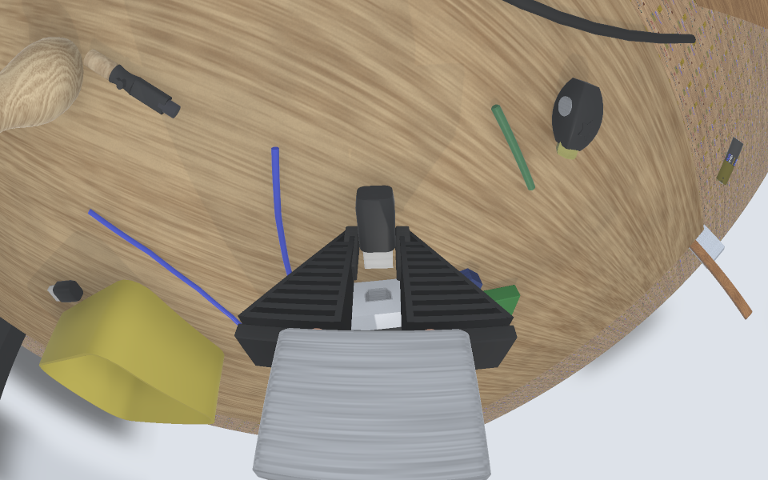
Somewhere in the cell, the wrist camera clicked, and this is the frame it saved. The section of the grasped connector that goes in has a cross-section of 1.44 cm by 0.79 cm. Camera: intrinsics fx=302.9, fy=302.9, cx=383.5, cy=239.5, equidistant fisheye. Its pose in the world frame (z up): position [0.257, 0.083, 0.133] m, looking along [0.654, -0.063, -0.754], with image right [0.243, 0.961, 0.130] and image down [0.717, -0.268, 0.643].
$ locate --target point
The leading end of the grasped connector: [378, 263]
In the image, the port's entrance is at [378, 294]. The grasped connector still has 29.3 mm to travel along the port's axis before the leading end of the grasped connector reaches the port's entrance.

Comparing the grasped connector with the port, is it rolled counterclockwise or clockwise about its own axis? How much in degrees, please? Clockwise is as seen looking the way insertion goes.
Clockwise, 7°
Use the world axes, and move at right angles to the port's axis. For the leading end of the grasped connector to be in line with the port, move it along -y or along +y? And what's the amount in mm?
-y, 0.5 mm
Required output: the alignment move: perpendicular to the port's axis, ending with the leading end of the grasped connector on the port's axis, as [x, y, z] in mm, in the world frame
[-0.1, -0.5, -3.1]
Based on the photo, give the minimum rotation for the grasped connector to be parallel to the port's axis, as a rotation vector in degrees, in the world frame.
[0, 1, -2]
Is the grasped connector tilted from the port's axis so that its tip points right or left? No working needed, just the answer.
Right
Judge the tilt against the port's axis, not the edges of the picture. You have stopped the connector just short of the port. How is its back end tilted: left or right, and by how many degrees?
Left, 2°
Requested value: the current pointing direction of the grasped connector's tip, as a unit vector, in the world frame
[0.98, -0.21, 0.02]
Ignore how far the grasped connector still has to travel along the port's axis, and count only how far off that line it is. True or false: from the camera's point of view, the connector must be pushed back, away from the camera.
True
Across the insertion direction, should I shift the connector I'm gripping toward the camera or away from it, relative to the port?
I should shift it away from the camera.
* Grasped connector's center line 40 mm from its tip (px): [374, 197]
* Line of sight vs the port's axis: 39°
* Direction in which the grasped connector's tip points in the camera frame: [0.04, 0.77, 0.64]
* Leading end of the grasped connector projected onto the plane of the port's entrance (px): [379, 298]
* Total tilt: 2°
